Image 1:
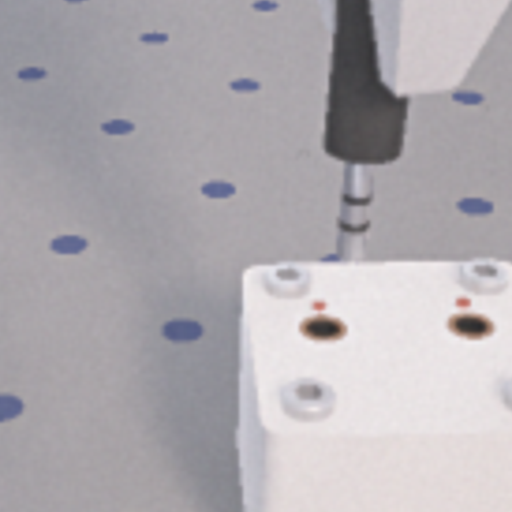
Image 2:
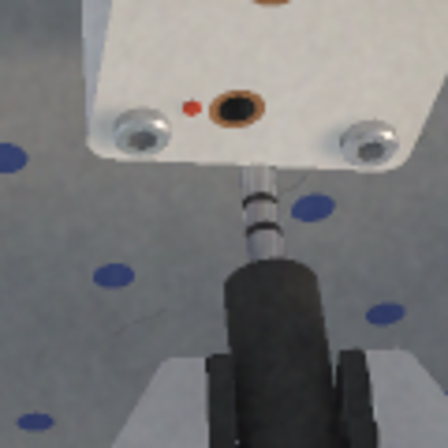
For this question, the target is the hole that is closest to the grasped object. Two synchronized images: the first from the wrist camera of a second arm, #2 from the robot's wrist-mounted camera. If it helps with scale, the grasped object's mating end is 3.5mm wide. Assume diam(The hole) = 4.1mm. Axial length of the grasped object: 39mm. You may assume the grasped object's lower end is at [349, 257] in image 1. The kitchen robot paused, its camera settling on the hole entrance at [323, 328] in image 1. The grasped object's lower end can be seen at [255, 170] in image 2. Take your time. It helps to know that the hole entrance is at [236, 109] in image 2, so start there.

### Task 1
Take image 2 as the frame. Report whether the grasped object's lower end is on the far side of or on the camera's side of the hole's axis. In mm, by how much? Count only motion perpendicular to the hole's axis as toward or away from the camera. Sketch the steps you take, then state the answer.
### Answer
Image 2: leading end at [255, 170], hole at [236, 109]
Image 1: leading end at [349, 257], hole at [323, 328]
Let g be the gap along the axis, d the offset away from image 2's camera, and s the offset to the right in image 2
s ≈ 1.0 mm
In image 2 it looks 6.3 mm out along the axis: 0.76 g + 0.65 d = 6.3
In image 1 it looks 8.6 mm out along the axis: 0.83 g - 0.25 d - 0.5 s = 8.6
Solving: g = 10.3 mm, d = -2.3 mm
Final answer: Camera's side, 2.3 mm
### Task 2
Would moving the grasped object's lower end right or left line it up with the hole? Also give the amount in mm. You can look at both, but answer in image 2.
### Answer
Left, 1.0 mm
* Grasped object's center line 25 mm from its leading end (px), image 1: [373, 52]
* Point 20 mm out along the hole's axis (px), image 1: [335, 182]
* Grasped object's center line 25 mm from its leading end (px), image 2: [284, 392]
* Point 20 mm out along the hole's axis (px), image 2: [259, 266]
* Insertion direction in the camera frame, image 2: [-0.05, -0.74, 0.67]
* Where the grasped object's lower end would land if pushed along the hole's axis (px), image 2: [243, 93]
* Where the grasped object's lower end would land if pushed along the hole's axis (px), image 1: [343, 329]
